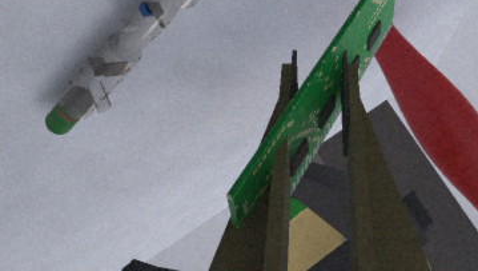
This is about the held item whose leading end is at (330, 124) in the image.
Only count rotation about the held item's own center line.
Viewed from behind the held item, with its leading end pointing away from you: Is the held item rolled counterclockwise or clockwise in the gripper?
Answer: Clockwise
